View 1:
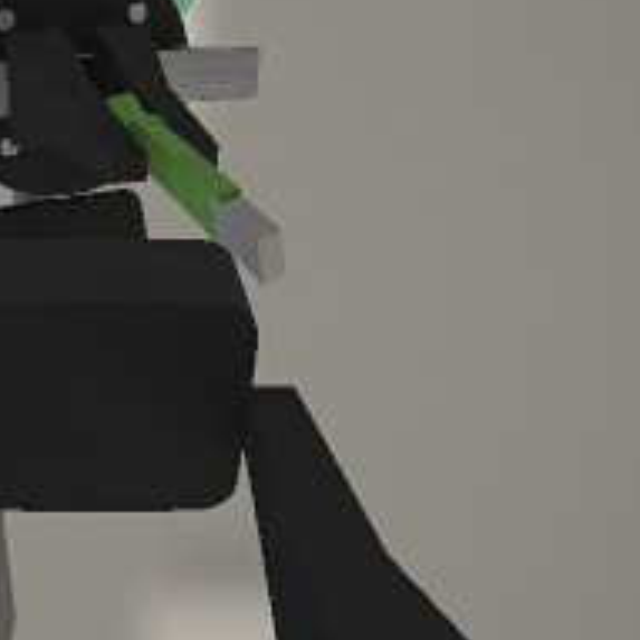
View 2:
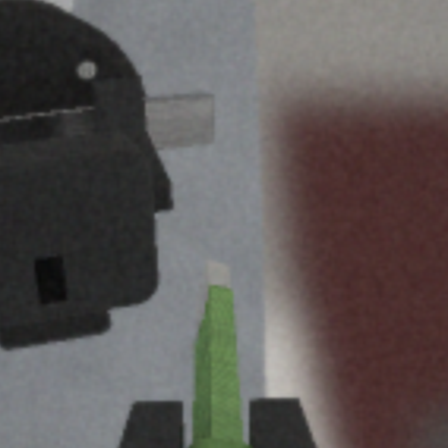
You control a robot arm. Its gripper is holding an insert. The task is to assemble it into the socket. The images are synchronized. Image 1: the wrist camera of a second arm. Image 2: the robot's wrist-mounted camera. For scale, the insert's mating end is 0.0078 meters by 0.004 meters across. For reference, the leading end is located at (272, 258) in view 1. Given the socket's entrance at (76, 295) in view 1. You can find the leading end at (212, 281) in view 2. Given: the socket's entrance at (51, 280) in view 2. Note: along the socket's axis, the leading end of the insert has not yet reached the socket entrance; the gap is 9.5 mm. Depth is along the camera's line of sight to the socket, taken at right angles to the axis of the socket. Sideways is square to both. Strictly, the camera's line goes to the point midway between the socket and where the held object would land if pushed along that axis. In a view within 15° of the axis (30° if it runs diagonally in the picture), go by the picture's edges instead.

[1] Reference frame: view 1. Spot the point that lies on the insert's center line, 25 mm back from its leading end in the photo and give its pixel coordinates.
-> (199, 189)
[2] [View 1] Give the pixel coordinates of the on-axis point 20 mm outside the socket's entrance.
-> (79, 228)
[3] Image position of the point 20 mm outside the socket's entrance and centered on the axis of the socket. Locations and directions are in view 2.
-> (65, 334)
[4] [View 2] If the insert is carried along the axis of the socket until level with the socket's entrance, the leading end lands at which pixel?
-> (196, 260)
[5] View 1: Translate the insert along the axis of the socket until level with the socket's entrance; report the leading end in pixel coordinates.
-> (286, 292)
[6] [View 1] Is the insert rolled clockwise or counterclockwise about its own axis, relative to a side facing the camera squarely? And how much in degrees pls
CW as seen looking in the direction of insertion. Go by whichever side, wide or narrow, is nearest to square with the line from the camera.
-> Counterclockwise, 32 degrees
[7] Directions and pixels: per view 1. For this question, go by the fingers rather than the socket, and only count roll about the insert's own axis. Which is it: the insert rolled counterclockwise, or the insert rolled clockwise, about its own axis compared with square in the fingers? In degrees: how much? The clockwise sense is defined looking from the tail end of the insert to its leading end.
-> Clockwise, 15 degrees
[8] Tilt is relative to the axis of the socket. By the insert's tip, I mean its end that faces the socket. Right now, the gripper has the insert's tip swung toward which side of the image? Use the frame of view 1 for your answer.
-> Right
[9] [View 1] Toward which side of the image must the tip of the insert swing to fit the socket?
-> Left
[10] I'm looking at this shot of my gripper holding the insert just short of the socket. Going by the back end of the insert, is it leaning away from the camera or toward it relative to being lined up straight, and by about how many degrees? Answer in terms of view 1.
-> Toward the camera, 5°
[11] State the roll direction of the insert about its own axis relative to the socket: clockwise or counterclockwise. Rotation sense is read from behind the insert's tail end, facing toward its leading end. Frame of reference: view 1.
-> Clockwise
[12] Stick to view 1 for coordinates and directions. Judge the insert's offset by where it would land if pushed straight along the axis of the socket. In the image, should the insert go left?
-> Yes
